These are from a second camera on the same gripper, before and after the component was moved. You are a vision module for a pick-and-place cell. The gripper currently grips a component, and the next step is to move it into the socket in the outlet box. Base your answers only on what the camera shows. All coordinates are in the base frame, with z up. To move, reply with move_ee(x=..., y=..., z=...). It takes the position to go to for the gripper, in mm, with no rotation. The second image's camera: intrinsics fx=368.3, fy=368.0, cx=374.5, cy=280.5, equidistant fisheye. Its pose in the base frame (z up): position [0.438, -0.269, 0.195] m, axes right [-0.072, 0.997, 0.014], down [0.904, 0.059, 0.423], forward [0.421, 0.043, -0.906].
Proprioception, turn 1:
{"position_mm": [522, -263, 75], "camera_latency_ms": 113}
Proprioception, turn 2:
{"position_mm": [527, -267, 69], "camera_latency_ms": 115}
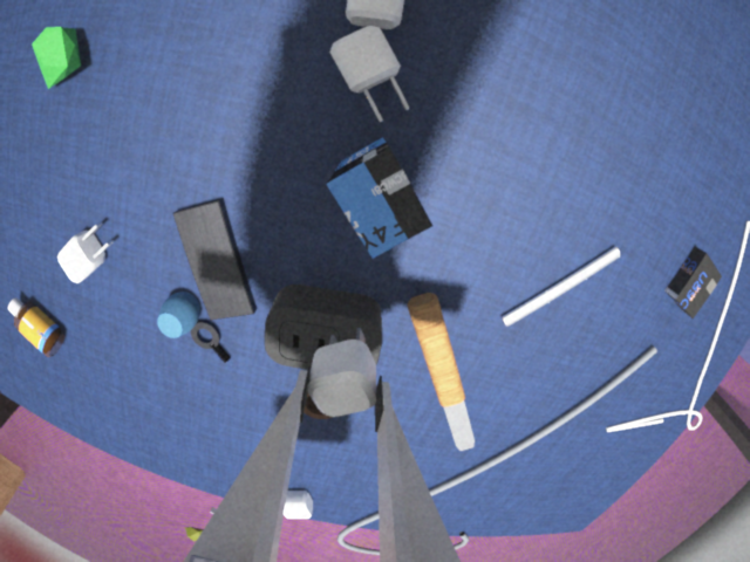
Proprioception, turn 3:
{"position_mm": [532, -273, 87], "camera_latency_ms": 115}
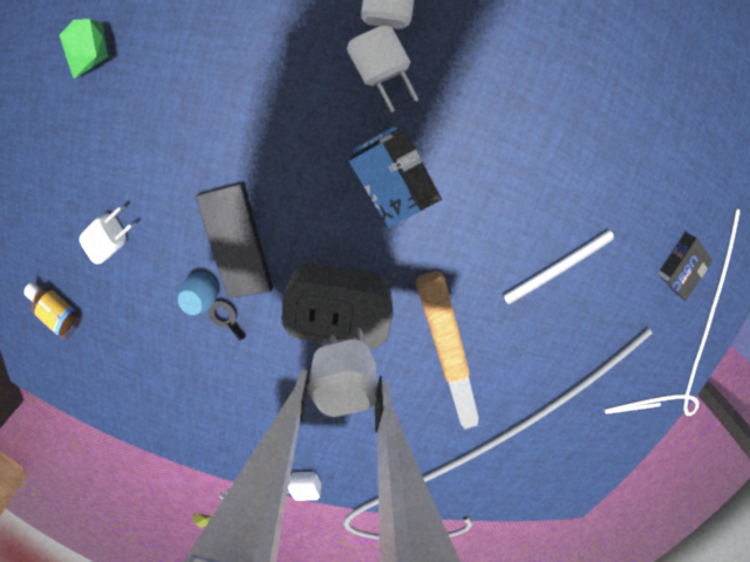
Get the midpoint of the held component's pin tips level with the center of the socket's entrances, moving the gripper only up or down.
move_ee(x=532, y=-273, z=58)
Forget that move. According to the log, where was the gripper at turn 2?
[527, -267, 69]
